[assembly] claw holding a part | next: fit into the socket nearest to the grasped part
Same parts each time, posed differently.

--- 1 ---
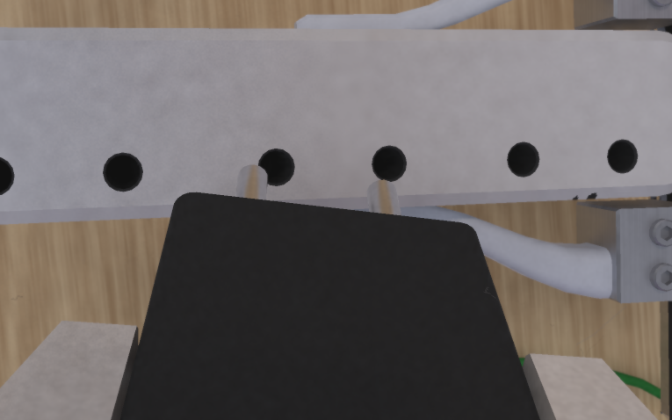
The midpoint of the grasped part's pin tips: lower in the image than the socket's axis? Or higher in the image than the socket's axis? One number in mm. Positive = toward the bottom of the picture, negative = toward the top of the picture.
2.2

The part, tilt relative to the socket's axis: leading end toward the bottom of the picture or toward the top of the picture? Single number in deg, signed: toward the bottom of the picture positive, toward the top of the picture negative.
-28

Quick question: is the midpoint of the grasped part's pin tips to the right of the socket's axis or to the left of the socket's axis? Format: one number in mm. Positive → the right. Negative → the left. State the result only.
-5.8

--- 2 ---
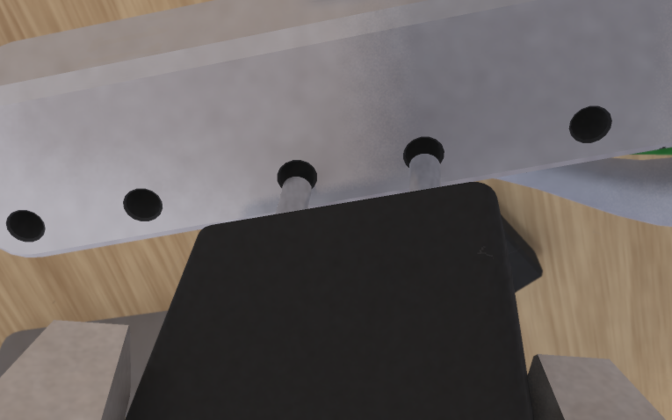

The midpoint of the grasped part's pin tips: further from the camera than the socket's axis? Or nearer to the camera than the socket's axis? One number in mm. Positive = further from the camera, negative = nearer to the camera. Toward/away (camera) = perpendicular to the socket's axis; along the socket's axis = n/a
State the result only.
0.1

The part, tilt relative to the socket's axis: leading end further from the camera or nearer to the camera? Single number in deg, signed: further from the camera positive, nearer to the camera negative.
-1

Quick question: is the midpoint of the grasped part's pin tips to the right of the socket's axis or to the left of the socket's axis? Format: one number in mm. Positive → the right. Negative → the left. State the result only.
-0.2

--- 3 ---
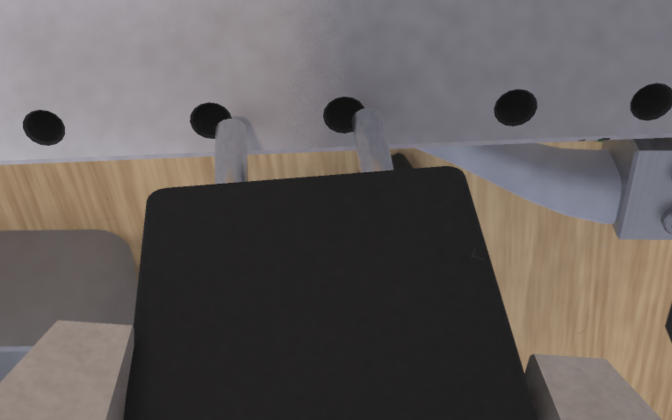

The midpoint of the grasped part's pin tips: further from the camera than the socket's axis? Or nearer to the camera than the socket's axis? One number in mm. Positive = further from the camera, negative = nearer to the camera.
-0.6

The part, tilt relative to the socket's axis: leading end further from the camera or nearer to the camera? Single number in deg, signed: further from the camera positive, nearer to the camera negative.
-10

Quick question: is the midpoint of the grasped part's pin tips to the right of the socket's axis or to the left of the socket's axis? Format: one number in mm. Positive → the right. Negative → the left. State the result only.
3.0

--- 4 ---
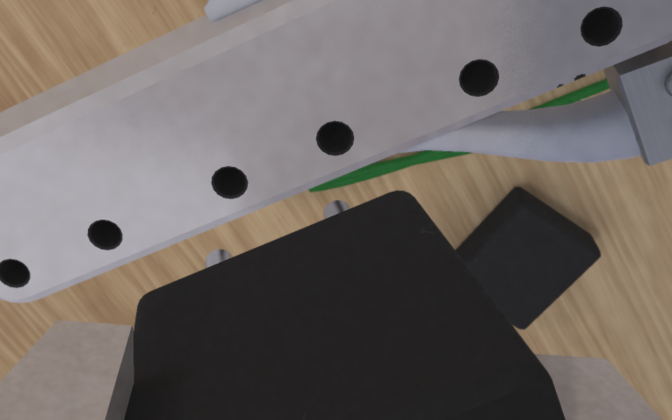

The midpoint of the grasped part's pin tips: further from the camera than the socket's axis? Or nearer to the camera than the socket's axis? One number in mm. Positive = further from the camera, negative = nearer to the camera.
6.0

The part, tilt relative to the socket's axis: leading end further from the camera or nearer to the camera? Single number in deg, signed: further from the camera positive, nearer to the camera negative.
9

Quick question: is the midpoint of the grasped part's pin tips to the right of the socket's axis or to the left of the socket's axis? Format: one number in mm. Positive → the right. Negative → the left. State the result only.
0.8

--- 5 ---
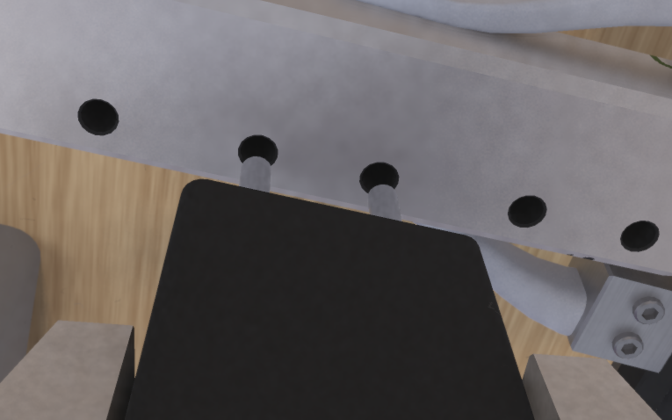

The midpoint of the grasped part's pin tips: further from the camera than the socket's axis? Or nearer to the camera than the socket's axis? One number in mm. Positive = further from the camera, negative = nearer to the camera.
-0.1

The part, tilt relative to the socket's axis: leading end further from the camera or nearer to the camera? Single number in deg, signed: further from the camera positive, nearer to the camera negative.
0

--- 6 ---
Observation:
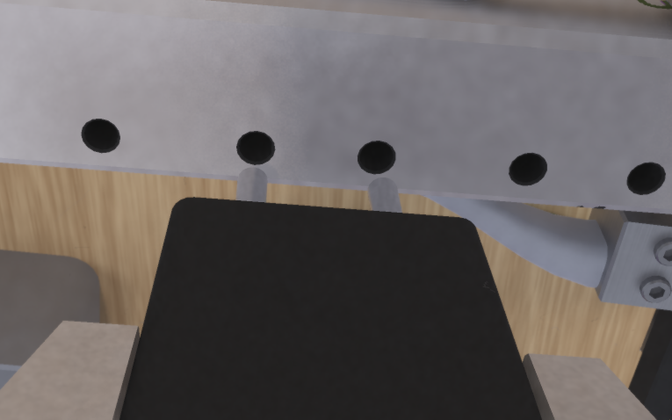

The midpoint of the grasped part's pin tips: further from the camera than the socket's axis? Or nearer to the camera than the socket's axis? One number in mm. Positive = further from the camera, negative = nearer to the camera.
0.0

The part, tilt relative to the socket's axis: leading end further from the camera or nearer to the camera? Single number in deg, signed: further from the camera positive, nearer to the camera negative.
0

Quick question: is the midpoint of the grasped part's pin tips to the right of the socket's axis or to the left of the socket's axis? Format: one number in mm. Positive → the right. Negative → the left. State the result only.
0.0

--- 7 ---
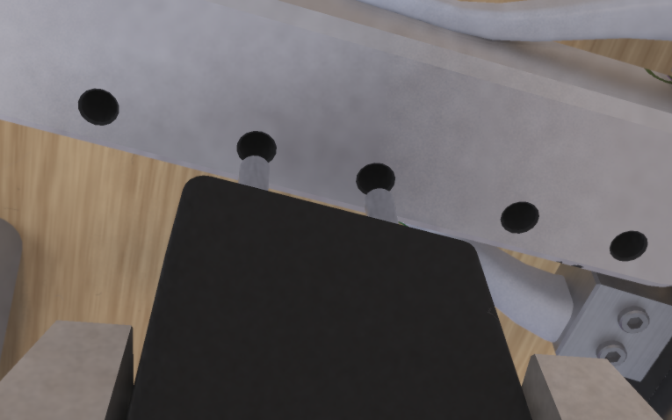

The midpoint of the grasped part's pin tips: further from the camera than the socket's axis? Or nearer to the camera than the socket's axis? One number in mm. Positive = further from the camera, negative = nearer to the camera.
0.0

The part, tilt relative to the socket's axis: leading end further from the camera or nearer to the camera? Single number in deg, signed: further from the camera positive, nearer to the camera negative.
0

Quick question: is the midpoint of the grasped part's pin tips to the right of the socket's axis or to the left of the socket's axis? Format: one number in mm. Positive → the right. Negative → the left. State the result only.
0.0

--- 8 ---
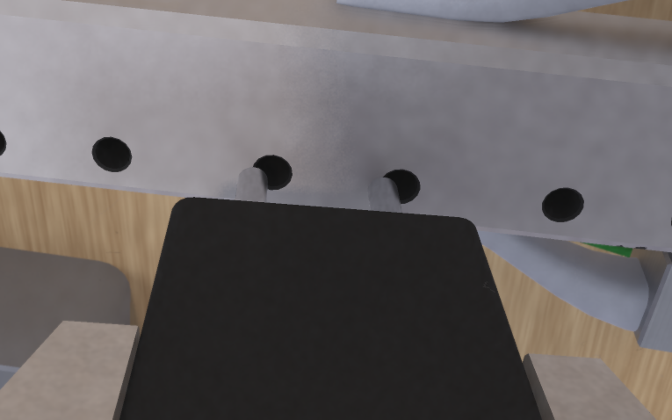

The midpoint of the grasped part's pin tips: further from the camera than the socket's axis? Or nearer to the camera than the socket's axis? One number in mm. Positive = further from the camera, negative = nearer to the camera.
-0.2

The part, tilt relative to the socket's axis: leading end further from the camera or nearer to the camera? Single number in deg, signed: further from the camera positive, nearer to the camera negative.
0

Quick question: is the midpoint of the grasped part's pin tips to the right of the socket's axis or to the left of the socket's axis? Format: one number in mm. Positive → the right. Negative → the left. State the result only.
-2.6
